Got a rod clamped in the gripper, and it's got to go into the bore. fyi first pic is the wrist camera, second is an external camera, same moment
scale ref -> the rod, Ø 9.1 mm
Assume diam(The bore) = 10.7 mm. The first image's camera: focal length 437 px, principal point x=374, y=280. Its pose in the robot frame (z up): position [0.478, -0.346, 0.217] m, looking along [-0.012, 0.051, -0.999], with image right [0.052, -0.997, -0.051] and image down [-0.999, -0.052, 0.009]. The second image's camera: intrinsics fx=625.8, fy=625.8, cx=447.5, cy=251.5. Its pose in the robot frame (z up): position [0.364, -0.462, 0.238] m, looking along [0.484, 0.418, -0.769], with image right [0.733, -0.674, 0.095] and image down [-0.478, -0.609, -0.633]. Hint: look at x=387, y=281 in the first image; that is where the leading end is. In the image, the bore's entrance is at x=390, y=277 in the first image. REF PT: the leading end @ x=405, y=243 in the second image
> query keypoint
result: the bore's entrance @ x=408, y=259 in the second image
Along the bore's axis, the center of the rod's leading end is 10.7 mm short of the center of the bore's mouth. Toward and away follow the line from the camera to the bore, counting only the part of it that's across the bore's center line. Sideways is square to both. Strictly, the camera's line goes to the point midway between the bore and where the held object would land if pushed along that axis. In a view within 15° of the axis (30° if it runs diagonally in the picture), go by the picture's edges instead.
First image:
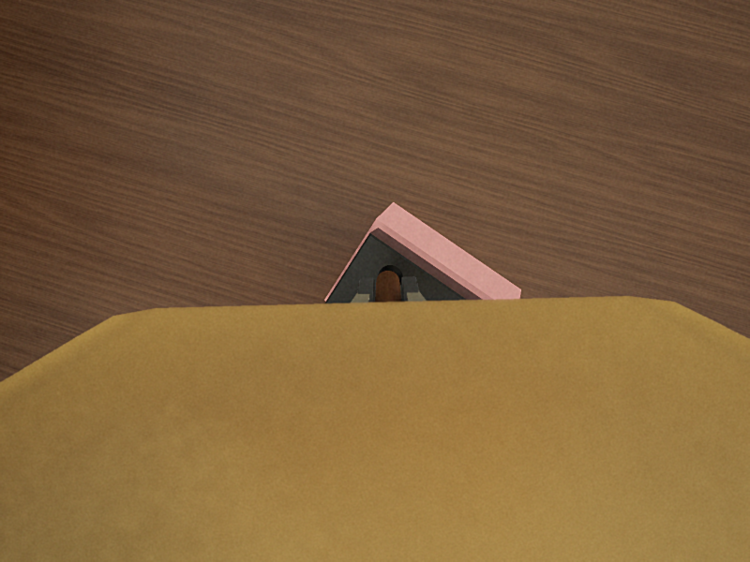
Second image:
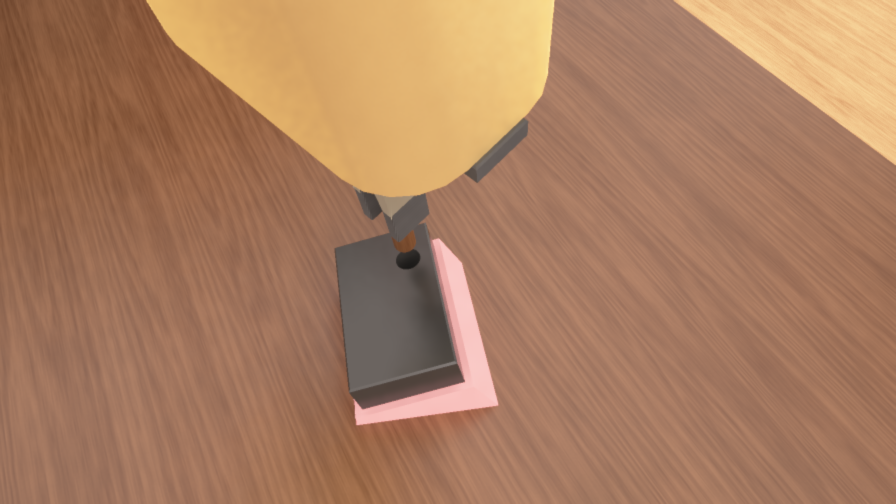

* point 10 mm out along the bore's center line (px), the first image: x=385, y=283
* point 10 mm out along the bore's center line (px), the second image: x=402, y=245
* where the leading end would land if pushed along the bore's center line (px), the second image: x=411, y=258
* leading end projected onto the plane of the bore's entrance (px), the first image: x=392, y=274
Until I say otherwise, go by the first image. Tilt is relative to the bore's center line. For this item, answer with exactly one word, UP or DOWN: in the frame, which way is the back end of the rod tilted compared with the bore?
DOWN
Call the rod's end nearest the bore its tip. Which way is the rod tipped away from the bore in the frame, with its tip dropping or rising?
rising
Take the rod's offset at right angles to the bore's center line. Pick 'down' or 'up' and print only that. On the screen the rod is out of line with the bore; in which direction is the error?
up
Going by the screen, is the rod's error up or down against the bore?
The error is up on the screen.
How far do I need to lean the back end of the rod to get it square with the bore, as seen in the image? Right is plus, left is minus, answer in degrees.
-11°
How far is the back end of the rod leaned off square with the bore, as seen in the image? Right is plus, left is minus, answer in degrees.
11°
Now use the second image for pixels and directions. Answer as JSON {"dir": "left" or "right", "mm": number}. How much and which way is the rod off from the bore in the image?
{"dir": "right", "mm": 1.4}
